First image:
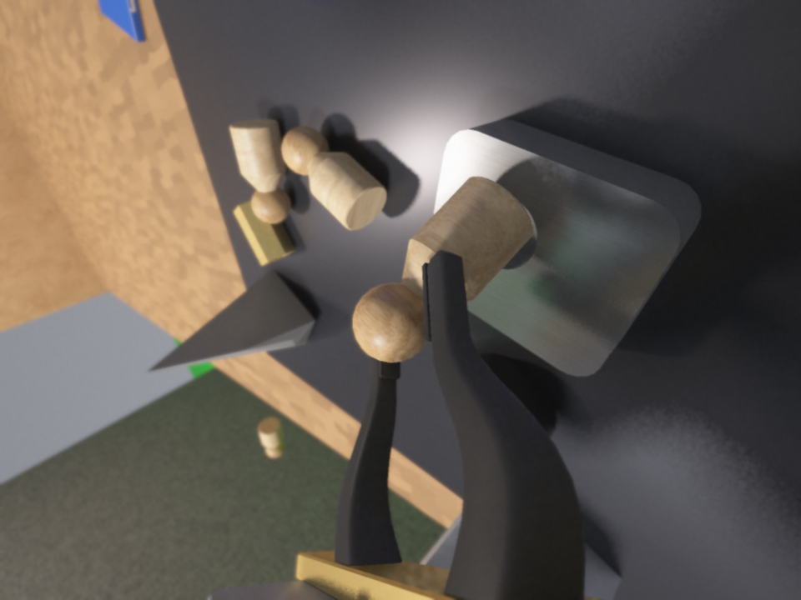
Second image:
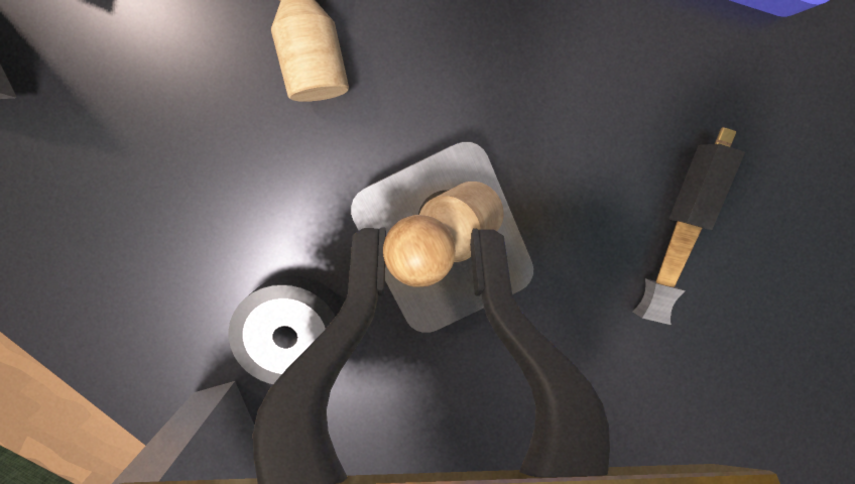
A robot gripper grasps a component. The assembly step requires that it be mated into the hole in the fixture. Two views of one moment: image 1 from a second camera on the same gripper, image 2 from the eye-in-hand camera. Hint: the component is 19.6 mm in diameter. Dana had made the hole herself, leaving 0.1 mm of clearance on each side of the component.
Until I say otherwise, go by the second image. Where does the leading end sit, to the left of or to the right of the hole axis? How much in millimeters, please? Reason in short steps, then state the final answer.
Leading end at [474, 210], hole at [446, 219]
Gap along the axis ≈ 5.4 mm
Pushed straight in, it lands at [471, 208]
Its miss has a component of 24.5 px to the right
Scale that way ≈ 2.91 px/mm
Offset = 24.5 / 2.91 = 8.4 mm
Answer: Right, 8.4 mm
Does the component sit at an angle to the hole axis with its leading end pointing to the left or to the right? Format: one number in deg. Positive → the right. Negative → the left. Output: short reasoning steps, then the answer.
Leading end at [474, 210]
30 mm back along its center line: [430, 242]
If it were straight, that would be at [500, 226]
The difference has a component of 65.8 px to the left
At about 3.97 px/mm, that's 65.8 / 3.97 = 16.6 mm
Its rear end leans asin(16.6 / 30) = 34° that way, so its leading end points to the right
Answer: +34
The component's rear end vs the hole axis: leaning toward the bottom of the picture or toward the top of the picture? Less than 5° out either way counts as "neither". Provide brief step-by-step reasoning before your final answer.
Leading end at [474, 210]
30 mm back along its center line: [430, 242]
If it were straight, that would be at [500, 226]
The difference has a component of 19.5 px toward the bottom of the picture
At about 3.94 px/mm, that's 19.5 / 3.94 = 4.9 mm
Its rear end leans asin(4.9 / 30) = 9° that way, so its leading end points toward the top of the picture
Answer: Down
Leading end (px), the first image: [499, 207]
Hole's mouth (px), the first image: [500, 232]
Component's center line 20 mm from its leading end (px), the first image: [440, 271]
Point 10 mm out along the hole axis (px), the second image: [451, 223]
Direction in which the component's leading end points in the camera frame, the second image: [0.49, -0.34, 0.80]
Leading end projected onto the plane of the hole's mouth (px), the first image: [512, 200]
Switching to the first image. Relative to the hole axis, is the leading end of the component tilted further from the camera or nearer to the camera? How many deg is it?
Nearer, 31°
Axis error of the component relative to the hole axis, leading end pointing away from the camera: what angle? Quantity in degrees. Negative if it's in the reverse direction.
-31
